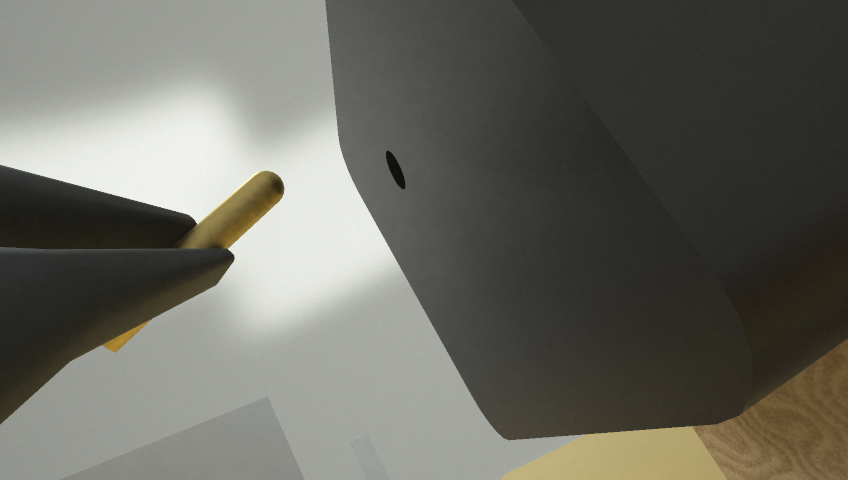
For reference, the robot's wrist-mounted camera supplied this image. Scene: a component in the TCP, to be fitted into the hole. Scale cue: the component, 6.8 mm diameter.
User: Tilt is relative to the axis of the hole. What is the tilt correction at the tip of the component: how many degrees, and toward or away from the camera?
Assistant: 9.2° toward the camera
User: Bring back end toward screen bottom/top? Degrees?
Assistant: Toward screen top, 19.2°
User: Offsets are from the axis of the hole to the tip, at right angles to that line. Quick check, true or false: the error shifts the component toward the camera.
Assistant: False
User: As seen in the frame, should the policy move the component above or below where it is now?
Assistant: Below
